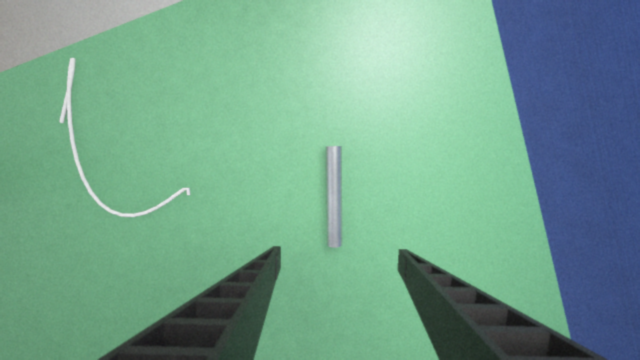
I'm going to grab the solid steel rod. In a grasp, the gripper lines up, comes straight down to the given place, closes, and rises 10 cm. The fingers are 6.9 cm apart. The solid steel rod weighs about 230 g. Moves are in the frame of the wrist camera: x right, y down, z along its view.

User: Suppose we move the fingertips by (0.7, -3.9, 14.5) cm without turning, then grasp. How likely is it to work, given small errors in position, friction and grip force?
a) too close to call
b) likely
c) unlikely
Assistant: a

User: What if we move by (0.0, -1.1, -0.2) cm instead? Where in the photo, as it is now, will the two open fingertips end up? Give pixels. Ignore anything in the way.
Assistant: (280, 238) and (399, 241)

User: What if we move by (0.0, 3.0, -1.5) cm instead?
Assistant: (277, 319) and (405, 323)

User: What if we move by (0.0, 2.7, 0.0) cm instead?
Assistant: (280, 303) and (397, 305)

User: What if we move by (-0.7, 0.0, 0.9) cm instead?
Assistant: (272, 252) and (382, 255)
